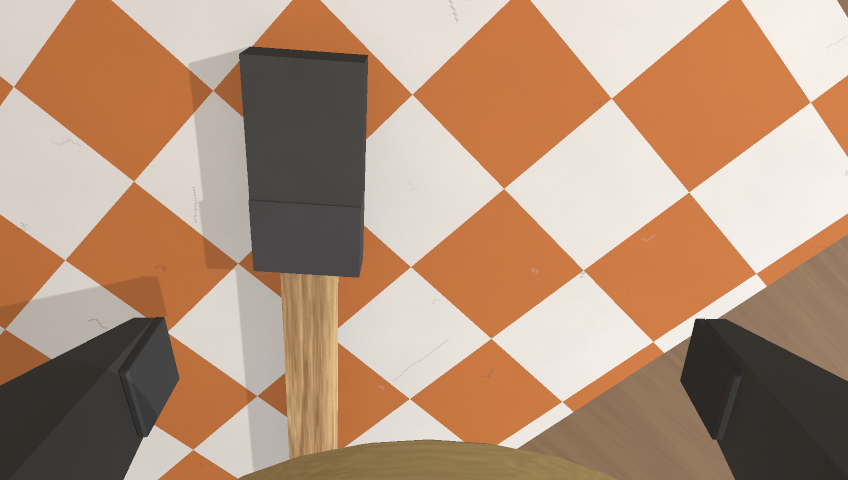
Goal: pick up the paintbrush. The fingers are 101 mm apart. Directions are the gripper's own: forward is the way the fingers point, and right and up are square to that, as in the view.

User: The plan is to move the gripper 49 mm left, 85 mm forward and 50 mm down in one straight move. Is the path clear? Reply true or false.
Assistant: true

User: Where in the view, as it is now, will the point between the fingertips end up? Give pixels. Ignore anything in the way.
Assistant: (293, 312)
